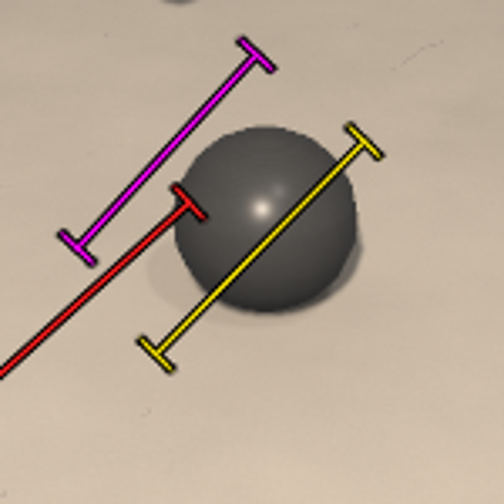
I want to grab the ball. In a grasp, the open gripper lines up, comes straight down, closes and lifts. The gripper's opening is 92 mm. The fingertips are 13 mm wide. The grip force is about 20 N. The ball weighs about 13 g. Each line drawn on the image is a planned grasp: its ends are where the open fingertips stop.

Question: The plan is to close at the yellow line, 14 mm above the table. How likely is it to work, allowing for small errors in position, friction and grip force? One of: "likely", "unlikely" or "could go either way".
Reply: likely
